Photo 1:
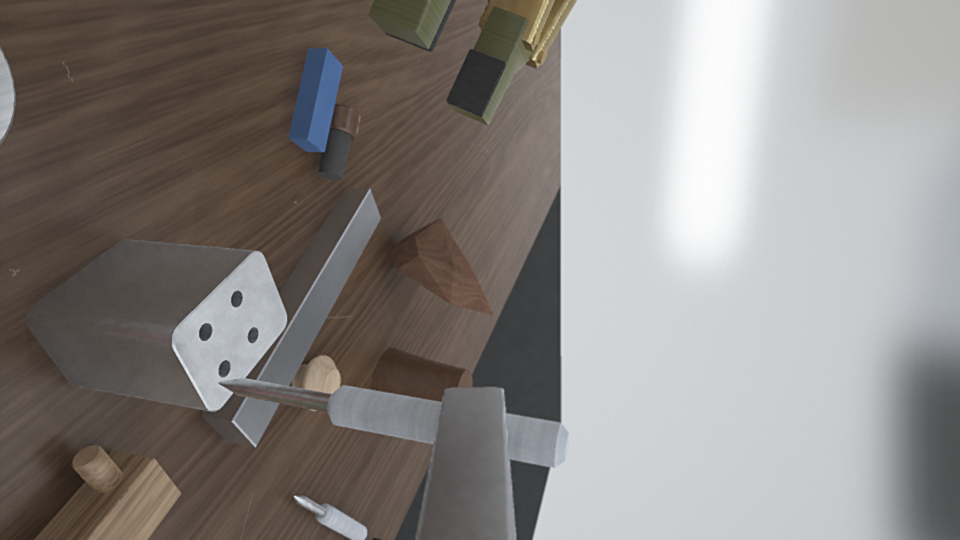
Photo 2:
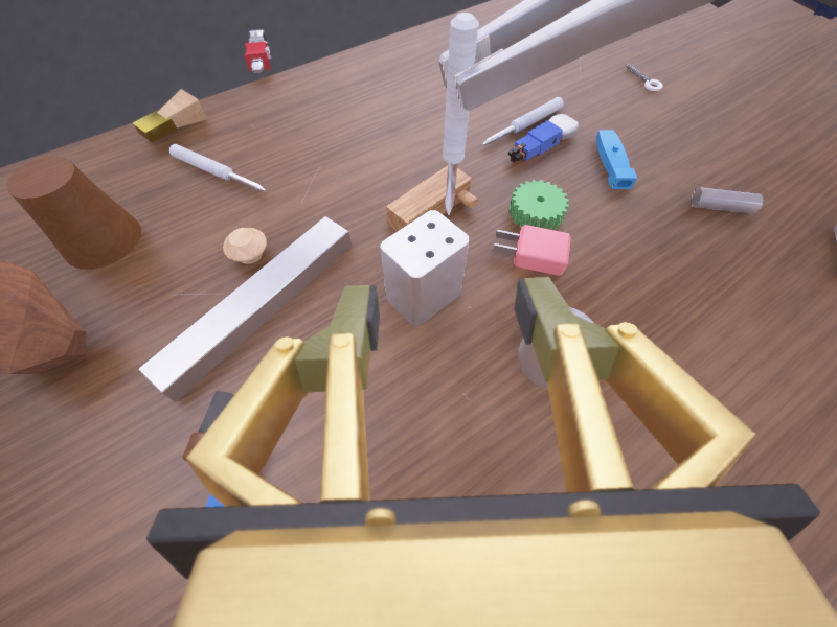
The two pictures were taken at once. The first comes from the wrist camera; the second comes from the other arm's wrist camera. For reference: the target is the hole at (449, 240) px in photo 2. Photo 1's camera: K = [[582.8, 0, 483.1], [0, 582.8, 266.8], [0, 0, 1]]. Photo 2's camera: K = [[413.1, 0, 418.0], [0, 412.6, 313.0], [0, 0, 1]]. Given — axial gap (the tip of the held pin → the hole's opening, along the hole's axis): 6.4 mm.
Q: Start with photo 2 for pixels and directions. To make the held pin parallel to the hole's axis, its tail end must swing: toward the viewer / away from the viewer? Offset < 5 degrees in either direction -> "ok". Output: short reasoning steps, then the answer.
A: If it were straight, the held pin would be seen about 45° from end-on
It's seen about 46° from end-on
Its tail end leans 46 - 45 = 1° away from the viewer, so its tip points toward the viewer
Answer: ok

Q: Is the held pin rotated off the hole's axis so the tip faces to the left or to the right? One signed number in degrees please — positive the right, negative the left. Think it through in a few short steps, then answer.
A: Tip at (448, 214)
50 mm back along its center line: (455, 132)
If it were straight, that would be at (456, 133)
The difference has a component of 0.9 px to the left
At about 2.25 px/mm, that's 0.9 / 2.25 = 0.4 mm
Its tail end leans asin(0.4 / 50) = 0° that way
Answer: 0

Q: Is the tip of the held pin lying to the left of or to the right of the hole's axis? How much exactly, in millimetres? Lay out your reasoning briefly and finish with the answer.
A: Tip at (448, 214), hole at (449, 240)
Gap along the axis ≈ 6.4 mm
Pushed straight in, it lands at (447, 222)
Its miss has a component of 3.3 px to the left
Scale that way ≈ 1.81 px/mm
Offset = 3.3 / 1.81 = 1.8 mm
Answer: left, 1.8 mm

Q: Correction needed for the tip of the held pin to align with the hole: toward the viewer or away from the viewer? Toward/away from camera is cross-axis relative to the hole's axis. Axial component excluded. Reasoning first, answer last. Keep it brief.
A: Photo 2: tip at (448, 214), hole at (449, 240)
Photo 1: tip at (219, 382), hole at (205, 332)
Let g be the gap along the axis, d the offset away from photo 2's camera, and s the offset to the right in photo 2
s ≈ -1.8 mm
In photo 2 it looks 14.0 mm out along the axis: 0.66 g + 0.75 d = 14.0
In photo 1 it looks 13.0 mm across the axis (down is positive): 1.0 d - 0.01 s = 13.0
Solving: g = 6.5 mm, d = 13.0 mm
Answer: toward
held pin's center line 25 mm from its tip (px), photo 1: (298, 397)
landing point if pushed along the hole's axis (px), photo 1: (199, 379)

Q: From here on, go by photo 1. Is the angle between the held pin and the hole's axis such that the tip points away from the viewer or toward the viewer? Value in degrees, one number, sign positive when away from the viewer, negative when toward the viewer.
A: -1
